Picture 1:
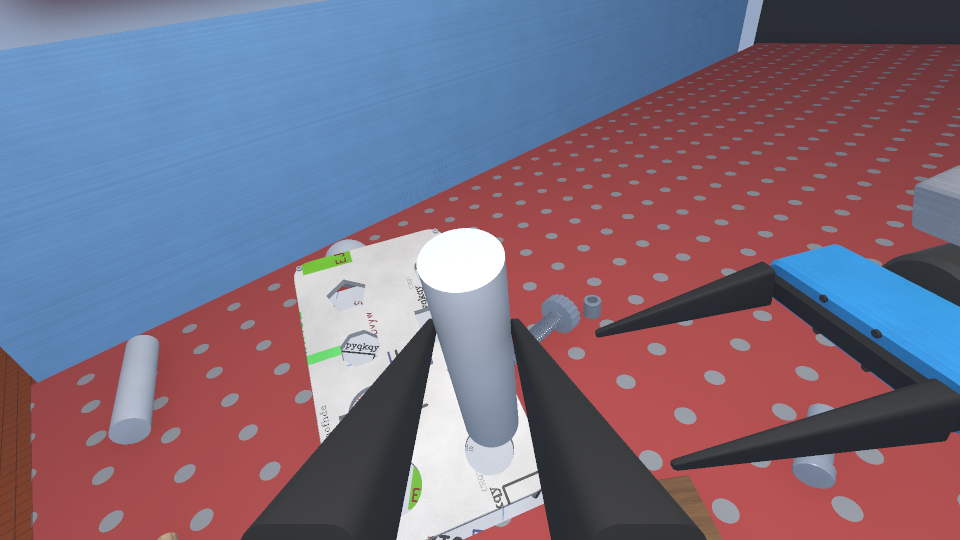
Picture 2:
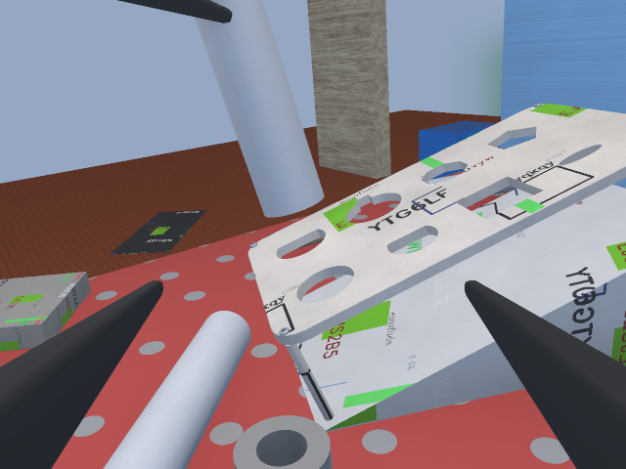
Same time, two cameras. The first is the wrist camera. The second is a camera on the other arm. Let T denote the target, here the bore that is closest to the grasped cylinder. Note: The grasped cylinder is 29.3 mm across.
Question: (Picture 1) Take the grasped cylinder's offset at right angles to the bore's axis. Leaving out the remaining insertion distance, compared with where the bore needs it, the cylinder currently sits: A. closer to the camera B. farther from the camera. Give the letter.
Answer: B

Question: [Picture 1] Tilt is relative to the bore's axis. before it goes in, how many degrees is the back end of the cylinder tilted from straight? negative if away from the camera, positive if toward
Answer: -4°

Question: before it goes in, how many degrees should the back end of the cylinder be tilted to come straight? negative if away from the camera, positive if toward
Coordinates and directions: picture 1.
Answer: +4°

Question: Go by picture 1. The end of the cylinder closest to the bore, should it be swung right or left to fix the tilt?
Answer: It should be swung left.

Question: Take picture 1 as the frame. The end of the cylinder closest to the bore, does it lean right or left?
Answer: It leans right.
